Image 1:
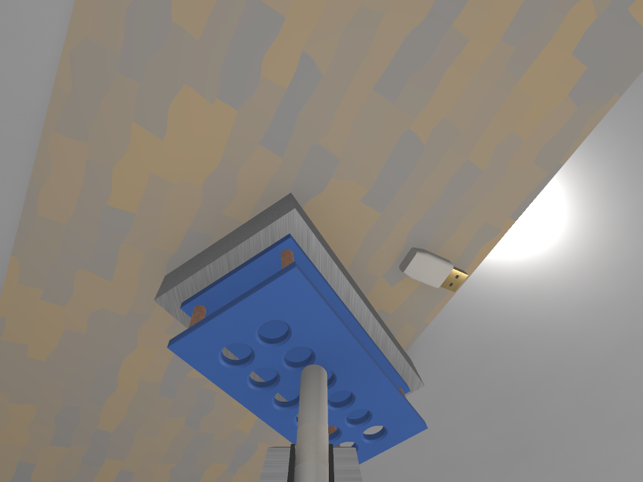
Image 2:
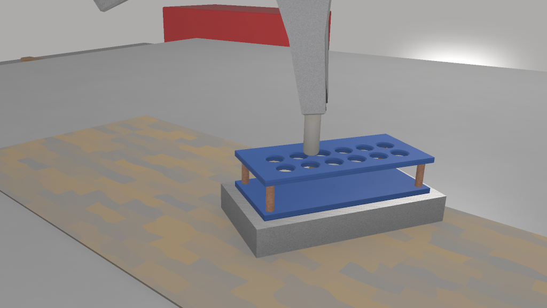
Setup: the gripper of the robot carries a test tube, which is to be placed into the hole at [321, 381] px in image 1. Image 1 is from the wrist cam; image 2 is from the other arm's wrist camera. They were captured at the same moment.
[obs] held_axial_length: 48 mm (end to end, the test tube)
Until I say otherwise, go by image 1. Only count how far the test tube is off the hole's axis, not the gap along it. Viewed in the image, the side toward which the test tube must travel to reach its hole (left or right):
Right

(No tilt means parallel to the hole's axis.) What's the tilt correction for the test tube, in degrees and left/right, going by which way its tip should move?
9° left

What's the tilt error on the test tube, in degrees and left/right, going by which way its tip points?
9° right

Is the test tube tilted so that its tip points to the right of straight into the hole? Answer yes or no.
yes

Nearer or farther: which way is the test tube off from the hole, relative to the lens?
Nearer

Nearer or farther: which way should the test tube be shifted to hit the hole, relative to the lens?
Farther

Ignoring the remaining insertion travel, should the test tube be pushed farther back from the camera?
Yes.
